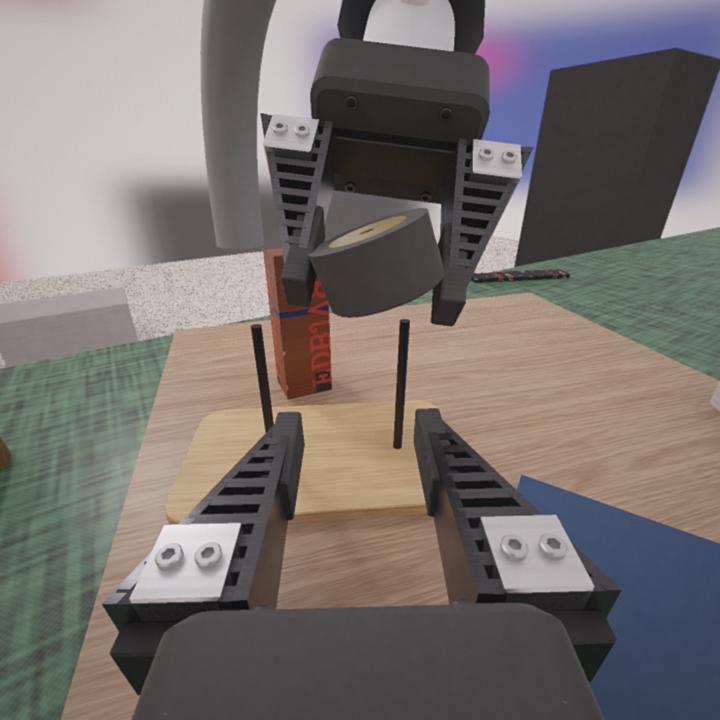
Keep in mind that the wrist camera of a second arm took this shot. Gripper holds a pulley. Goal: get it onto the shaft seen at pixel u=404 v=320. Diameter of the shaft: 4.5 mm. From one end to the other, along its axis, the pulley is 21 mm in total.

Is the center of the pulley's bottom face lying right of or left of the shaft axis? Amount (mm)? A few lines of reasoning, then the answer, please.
Leading end at [387, 291], shaft at [404, 320]
Gap along the axis ≈ 19.6 mm
Pushed straight on, it lands at [385, 342]
Its miss has a component of 18.5 px left
Scale that way ≈ 2.56 px/mm
Offset = 18.5 / 2.56 = 7.2 mm
So: 7.2 mm left
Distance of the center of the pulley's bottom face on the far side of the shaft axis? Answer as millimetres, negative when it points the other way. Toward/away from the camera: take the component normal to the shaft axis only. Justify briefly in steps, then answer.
Leading end at [387, 291], shaft at [404, 320]
Gap along the axis ≈ 19.6 mm
Pushed straight on, it lands at [385, 342]
Its miss has a component of 22.7 px toward the camera
Scale that way ≈ 1.02 px/mm
Offset = 22.7 / 1.02 = 22.3 mm
So: -22.3
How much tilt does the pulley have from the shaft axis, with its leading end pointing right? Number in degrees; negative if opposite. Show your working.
Leading end at [387, 291]
20 mm back along its center line: [367, 234]
If it were straight, that would be at [389, 231]
The difference has a component of 21.3 px left
At about 3.1 px/mm, that's 21.3 / 3.1 = 6.9 mm
Its rear end leans asin(6.9 / 20) = 20° that way, so its leading end points right
So: 20
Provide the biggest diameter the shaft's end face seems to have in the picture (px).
11
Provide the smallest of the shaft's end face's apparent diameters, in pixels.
4
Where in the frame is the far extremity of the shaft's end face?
[404, 318]
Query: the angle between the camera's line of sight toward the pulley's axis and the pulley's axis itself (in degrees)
74
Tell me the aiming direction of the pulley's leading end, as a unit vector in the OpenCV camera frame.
[0.34, 0.85, 0.41]
